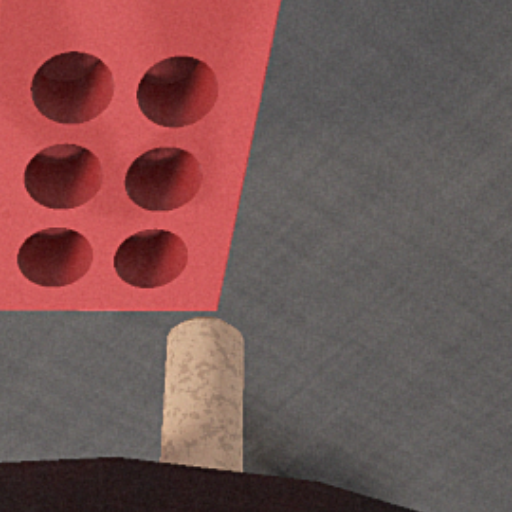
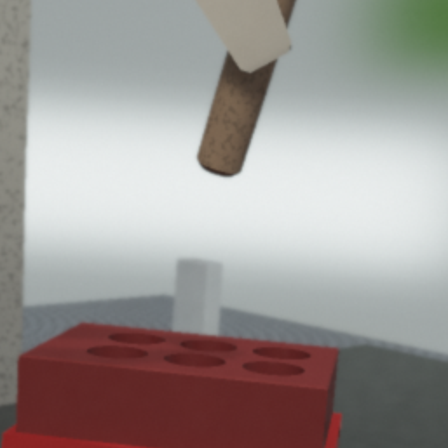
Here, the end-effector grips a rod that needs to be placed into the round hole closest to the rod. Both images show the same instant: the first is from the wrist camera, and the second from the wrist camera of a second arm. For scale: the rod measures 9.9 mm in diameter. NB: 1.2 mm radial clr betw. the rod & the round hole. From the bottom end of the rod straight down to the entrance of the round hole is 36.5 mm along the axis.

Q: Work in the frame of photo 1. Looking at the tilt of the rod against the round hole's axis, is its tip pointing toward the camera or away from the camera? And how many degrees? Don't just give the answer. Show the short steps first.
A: If it were straight, the rod would be seen about 43° from end-on
It's seen about 55° from end-on
Its rear end leans 55 - 43 = 12° away from the camera, so its tip points toward the camera
Final answer: Toward, 12°
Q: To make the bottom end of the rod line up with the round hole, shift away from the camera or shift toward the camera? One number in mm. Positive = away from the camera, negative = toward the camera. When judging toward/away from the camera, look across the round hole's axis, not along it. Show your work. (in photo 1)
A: Photo 1: tip at [205, 331], round hole at [163, 179]
Photo 2: tip at [216, 171], round hole at [208, 345]
Let g be the gap along the axis, d the offset away from photo 1's camera, and s the offset to the right in photo 1
s ≈ 0.2 mm
In photo 1 it looks 20.7 mm out along the axis: 0.58 g + 0.81 d = 20.7
In photo 2 it looks 35.8 mm out along the axis: 0.98 g + 0.04 d + 0.19 s = 35.8
Solving: g = 36.5 mm, d = -0.6 mm
Final answer: 0.6
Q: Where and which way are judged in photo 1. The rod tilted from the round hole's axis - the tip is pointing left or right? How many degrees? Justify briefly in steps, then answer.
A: Tip at [205, 331]
10 mm back along its center line: [203, 397]
If it were straight, that would be at [220, 385]
The difference has a component of 19.3 px left
At about 7.99 px/mm, that's 19.3 / 7.99 = 2.4 mm
Its rear end leans asin(2.4 / 10) = 14° that way, so its tip points right
Final answer: Right, 14°
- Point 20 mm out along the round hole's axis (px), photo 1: [184, 258]
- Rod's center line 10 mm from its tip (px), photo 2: [231, 124]
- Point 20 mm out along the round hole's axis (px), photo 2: [215, 252]
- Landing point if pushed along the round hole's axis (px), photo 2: [204, 345]
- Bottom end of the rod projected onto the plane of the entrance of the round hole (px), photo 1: [163, 175]
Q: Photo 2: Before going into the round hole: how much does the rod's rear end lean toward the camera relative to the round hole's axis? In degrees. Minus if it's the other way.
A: 12
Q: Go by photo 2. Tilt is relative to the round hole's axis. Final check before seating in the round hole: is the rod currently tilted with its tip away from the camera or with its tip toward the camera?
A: It is tilted with its tip 12° away from the camera.
